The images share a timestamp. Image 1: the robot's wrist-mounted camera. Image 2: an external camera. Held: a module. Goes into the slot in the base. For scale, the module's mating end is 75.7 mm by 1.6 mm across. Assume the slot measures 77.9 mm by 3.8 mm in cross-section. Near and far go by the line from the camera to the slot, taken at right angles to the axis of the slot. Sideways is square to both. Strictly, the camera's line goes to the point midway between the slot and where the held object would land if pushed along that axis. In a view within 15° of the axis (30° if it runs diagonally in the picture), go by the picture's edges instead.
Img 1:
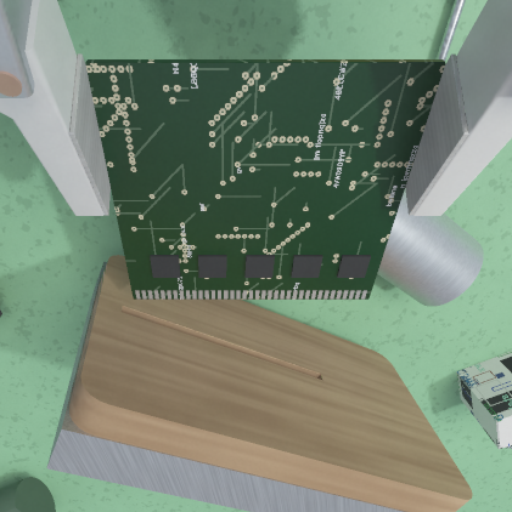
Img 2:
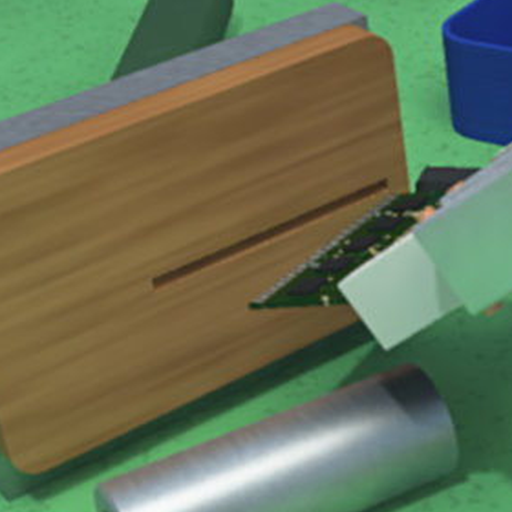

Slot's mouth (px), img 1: (229,345)
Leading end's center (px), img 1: (251,298)
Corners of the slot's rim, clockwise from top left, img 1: (122,305), (320,373), (323,380), (121,311)
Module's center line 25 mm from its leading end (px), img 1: (255,232)
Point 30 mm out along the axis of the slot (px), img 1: (271,273)
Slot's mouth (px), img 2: (275,232)
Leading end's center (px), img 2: (323,248)
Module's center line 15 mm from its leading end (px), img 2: (369,245)
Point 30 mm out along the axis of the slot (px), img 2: (336,270)
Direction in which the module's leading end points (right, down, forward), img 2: [-0.89, 0.02, 0.46]
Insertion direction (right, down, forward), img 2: [-0.66, -0.40, 0.64]
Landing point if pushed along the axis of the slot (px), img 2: (282,223)
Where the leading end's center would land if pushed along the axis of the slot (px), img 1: (223,346)

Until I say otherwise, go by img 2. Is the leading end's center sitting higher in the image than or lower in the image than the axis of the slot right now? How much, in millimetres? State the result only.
3 mm higher

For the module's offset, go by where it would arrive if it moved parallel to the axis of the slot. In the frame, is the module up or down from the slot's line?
It's up from the line in the frame.

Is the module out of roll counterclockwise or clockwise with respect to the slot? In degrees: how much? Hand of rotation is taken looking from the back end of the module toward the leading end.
3° clockwise

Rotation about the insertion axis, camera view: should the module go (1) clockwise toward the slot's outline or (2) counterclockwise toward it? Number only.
2

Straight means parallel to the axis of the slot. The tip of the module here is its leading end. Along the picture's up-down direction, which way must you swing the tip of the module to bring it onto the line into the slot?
Upward

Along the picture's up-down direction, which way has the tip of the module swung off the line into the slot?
Downward

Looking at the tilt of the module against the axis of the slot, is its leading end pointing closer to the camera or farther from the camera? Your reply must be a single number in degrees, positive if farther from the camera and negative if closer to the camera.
-8

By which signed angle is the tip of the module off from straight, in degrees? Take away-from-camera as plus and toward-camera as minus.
-8°
